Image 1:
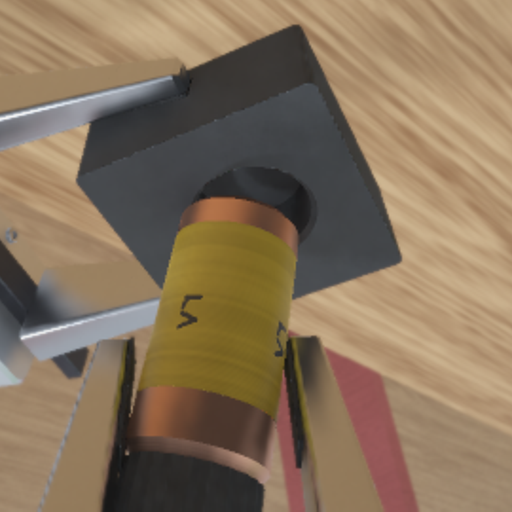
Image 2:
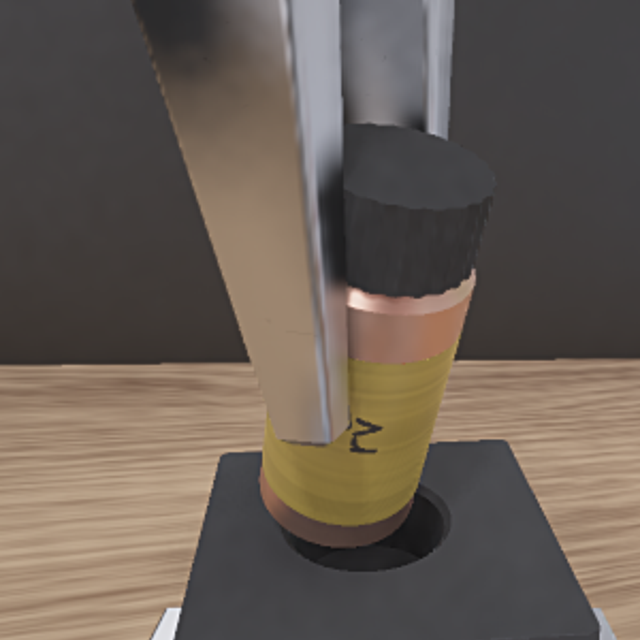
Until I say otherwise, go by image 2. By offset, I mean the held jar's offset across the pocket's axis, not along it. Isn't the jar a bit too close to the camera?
Yes
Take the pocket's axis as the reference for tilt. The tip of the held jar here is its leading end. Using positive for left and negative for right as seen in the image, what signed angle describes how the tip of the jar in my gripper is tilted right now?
9°
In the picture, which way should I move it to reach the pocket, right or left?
right
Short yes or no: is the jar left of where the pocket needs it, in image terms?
Yes
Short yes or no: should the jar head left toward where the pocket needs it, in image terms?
No
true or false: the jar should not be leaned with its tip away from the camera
true
